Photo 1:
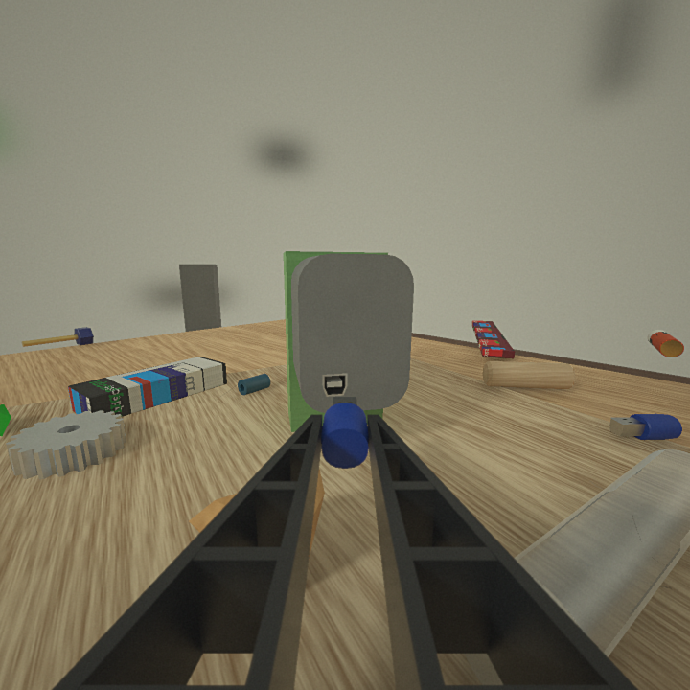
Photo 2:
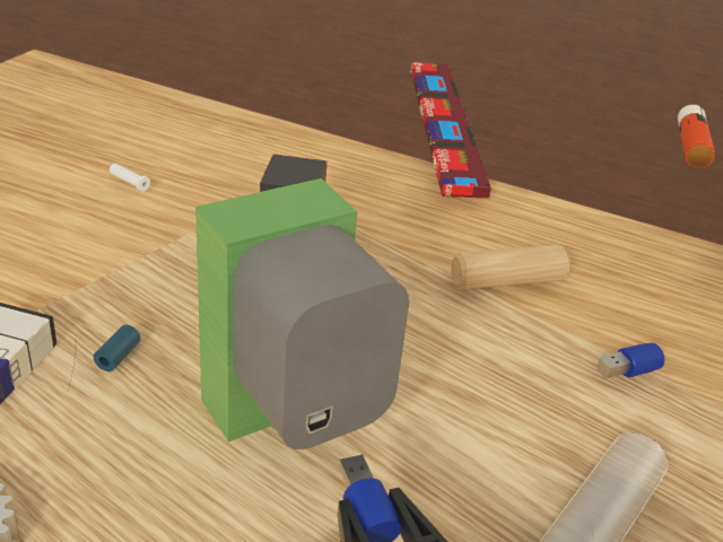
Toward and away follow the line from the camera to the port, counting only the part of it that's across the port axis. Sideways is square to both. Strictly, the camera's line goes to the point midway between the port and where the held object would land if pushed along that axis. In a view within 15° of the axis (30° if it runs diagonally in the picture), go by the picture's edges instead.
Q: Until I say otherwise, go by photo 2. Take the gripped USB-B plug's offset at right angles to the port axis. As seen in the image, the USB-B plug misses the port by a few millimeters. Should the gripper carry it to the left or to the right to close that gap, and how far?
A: To the right, 0.6 mm
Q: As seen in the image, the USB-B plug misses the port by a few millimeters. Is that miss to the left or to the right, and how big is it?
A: To the left, 0.6 mm
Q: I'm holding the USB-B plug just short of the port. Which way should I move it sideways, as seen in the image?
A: Right.
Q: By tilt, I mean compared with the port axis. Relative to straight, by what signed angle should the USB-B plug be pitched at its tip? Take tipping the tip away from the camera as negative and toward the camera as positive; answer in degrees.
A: +6°
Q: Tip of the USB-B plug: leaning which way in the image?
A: Right
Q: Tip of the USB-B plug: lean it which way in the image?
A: Left
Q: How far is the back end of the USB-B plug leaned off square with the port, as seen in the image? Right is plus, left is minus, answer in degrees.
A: -11°
